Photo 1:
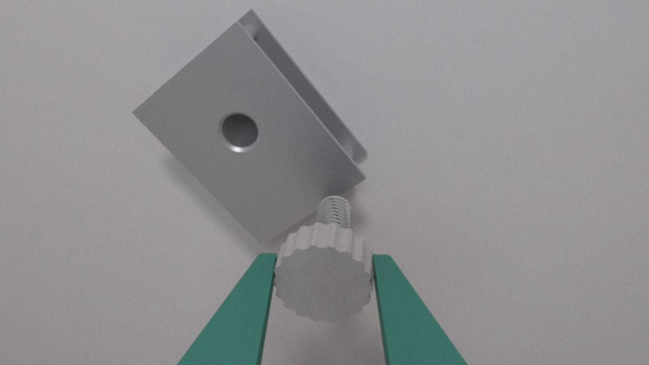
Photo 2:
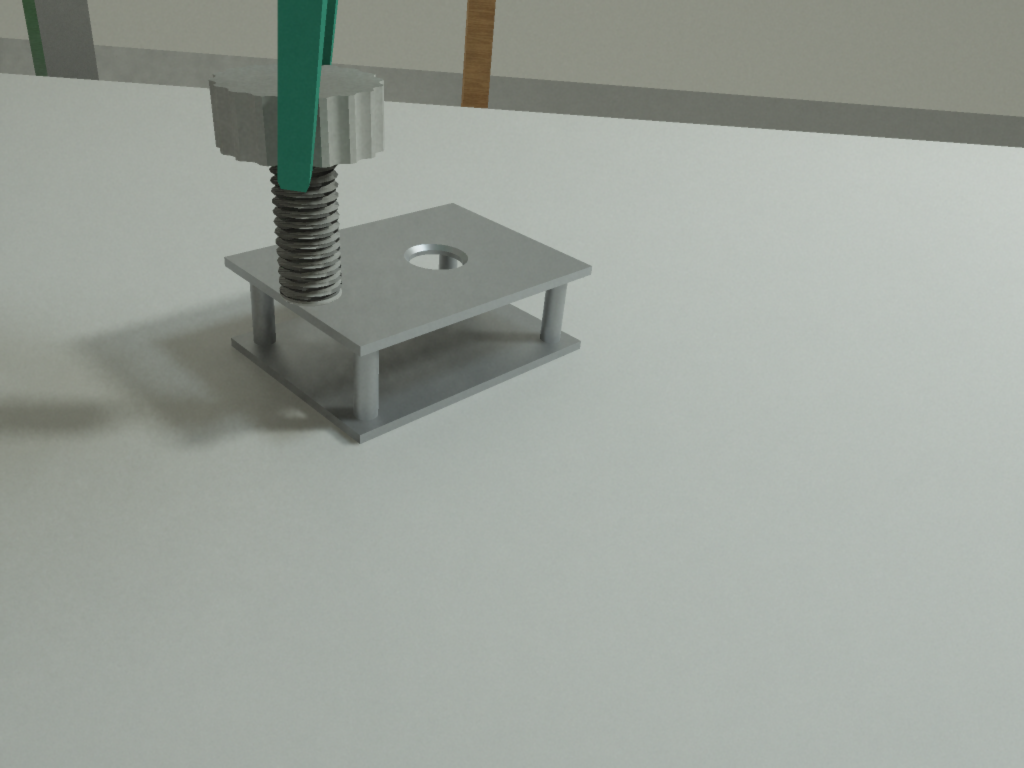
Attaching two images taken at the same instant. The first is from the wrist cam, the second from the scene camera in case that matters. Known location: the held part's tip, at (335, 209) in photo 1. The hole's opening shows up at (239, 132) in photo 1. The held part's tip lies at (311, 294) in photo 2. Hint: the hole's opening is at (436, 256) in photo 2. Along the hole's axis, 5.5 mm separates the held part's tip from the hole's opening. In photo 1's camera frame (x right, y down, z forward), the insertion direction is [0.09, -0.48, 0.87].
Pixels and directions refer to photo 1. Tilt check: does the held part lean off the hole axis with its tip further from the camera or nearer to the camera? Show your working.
If it were straight, the held part would be seen about 32° from end-on
It's seen about 34° from end-on
Its tail end leans 34 - 32 = 2° further from the camera, so its tip points nearer to the camera
=> Nearer
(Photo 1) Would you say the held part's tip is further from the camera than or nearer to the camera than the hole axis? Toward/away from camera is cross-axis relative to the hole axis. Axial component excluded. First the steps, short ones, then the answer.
Photo 1: tip at (335, 209), hole at (239, 132)
Photo 2: tip at (311, 294), hole at (436, 256)
Let g be the gap along the axis, d the offset away from photo 1's camera, and s the offset to the right in photo 1
s ≈ 39.6 mm
In photo 1 it looks 6.2 mm out along the axis: 0.46 g + 0.86 d - 0.21 s = 6.2
In photo 2 it looks -8.7 mm out along the axis: 0.92 g + 0.1 d - 0.38 s = -8.7
Solving: g = 5.4 mm, d = 14.0 mm
=> Further
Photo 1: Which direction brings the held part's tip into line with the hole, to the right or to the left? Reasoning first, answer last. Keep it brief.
Tip at (335, 209), hole at (239, 132)
Gap along the axis ≈ 5.5 mm
Pushed straight in, it lands at (336, 201)
Its miss has a component of 113.8 px to the right
Scale that way ≈ 2.87 px/mm
Offset = 113.8 / 2.87 = 39.7 mm
=> Left
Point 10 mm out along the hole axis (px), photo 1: (231, 144)
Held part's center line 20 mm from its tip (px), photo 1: (329, 243)
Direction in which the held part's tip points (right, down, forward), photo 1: [0.11, -0.50, 0.86]
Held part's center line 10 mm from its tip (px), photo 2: (308, 245)
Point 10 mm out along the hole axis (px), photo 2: (438, 215)
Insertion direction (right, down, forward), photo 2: [-0.09, 0.85, 0.51]
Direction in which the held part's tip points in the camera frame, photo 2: [-0.06, 0.87, 0.50]
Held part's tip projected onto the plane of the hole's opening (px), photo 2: (312, 319)
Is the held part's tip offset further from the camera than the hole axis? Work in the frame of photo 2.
No
